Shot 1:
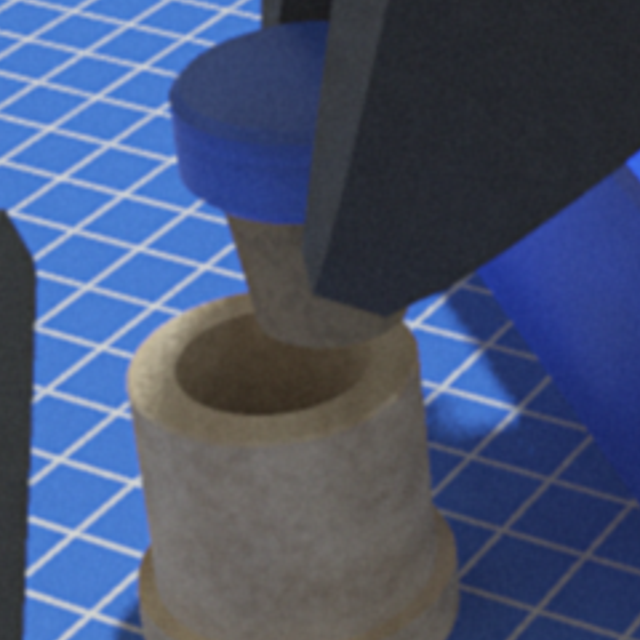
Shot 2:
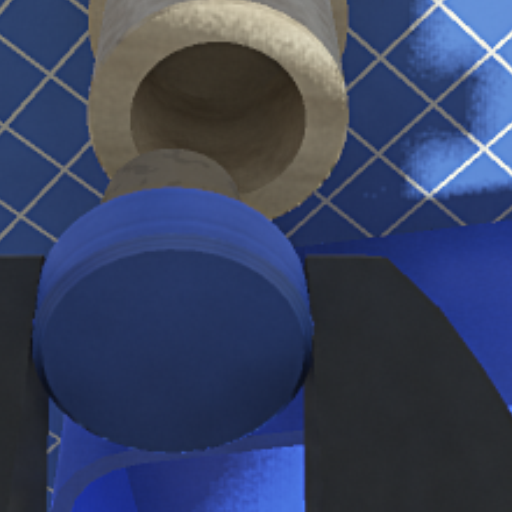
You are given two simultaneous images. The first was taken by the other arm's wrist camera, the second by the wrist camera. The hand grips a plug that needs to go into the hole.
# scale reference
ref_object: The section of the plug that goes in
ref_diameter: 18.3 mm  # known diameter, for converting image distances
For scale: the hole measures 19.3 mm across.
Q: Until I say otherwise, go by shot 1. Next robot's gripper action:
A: Tilt the plug's tail end 2° nearer to the camera, pivoting on its leading end. Move the plug 6.2 mm to the left and 4.5 mm further from the camera. Then guide it straight in.
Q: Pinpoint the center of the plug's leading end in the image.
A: (333, 308)
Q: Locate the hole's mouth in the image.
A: (273, 360)
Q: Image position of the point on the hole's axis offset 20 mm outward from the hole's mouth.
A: (253, 184)
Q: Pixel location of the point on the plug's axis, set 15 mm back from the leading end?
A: (319, 169)
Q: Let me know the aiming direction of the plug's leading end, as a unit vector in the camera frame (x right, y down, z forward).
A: [0.01, 0.87, 0.49]
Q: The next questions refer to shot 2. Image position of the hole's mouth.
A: (218, 122)
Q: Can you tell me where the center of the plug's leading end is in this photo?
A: (171, 208)
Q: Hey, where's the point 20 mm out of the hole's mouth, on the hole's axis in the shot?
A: (217, 223)
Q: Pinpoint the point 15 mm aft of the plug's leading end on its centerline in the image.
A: (172, 291)
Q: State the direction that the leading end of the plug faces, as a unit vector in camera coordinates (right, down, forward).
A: [-0.04, -0.59, 0.81]
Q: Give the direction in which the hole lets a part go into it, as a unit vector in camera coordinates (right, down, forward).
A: [0.00, -0.58, 0.81]
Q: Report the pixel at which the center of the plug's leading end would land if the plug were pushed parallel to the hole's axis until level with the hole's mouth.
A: (174, 169)
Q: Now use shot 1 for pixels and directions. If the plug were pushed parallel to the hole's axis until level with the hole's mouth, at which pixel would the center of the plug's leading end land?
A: (340, 378)
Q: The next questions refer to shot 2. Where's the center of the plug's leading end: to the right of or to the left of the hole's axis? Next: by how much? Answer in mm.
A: 4.7 mm left
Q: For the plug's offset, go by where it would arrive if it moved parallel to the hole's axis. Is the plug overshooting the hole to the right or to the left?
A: left
